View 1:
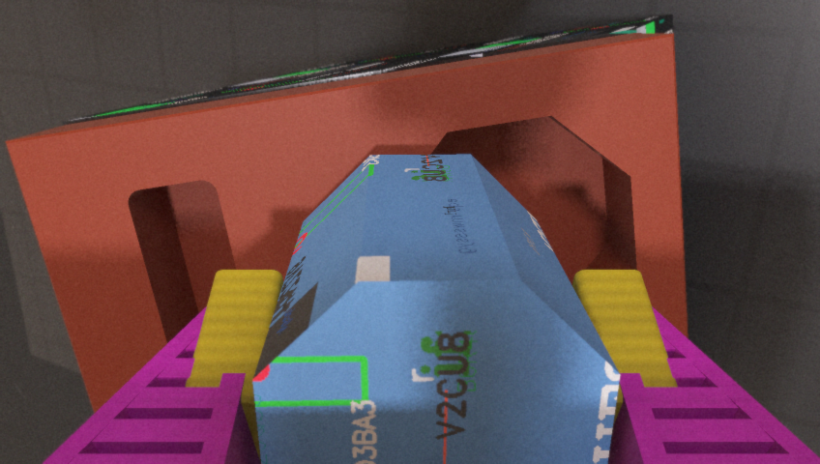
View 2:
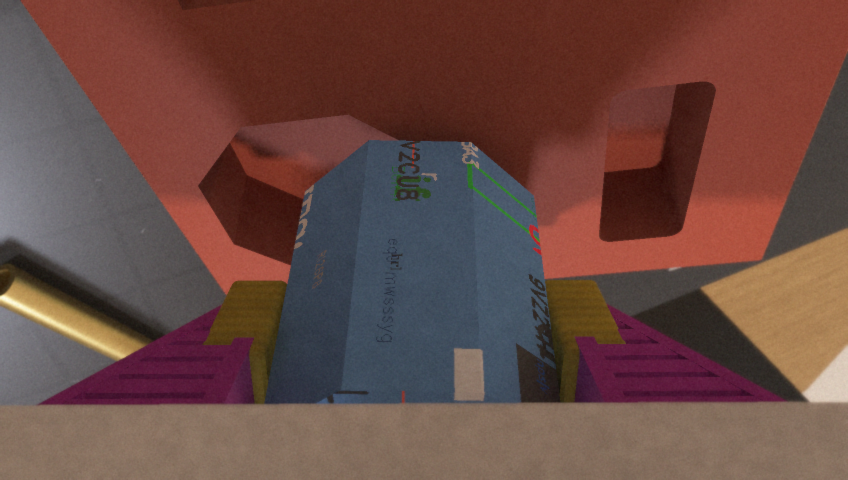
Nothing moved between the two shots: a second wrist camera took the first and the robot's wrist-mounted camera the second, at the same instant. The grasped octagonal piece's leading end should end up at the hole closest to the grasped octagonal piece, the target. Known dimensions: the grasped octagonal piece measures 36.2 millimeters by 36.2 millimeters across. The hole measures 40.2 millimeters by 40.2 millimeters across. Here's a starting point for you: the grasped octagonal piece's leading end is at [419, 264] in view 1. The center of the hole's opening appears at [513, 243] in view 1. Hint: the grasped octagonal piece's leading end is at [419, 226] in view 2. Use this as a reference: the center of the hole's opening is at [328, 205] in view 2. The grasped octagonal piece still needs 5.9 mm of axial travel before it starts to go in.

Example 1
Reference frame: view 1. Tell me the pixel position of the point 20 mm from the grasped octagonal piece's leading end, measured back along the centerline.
[426, 329]
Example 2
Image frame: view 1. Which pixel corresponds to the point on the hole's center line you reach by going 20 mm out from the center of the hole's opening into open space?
[534, 286]
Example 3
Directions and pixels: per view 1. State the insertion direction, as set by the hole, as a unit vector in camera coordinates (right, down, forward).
[0.00, -0.28, 0.96]
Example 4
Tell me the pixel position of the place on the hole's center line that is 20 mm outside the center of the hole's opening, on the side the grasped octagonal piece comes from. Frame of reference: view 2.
[318, 304]
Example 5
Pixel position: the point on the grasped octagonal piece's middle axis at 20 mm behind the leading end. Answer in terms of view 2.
[416, 324]
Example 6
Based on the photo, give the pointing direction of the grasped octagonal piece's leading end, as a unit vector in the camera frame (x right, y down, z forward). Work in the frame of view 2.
[0.02, -0.73, 0.68]
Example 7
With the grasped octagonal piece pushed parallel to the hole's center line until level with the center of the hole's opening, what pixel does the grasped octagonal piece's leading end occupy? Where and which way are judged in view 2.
[419, 198]
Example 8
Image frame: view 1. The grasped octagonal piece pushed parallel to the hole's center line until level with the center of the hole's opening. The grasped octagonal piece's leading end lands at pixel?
[419, 252]
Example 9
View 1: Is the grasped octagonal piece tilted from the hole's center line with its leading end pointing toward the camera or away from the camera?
toward
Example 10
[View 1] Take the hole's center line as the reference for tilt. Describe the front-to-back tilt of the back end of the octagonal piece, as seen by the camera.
Leaning away from the camera
